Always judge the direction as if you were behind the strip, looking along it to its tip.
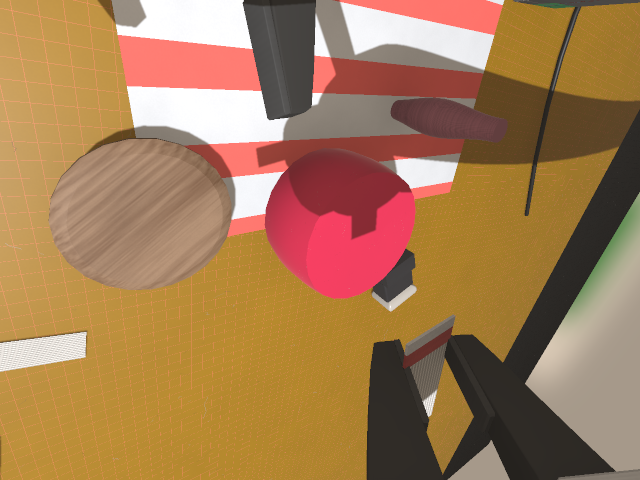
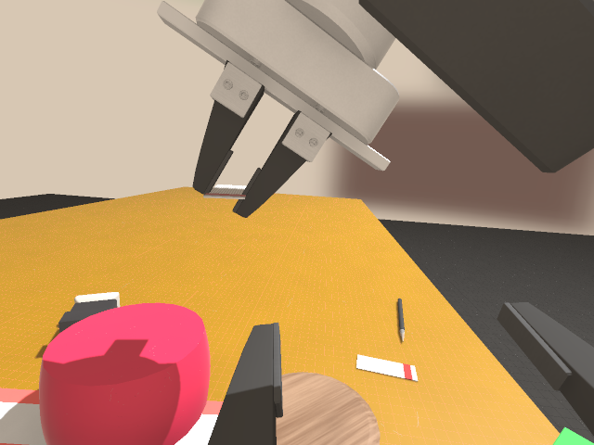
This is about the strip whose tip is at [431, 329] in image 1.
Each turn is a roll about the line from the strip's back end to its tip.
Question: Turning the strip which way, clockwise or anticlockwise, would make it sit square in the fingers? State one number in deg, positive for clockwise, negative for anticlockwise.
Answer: -29
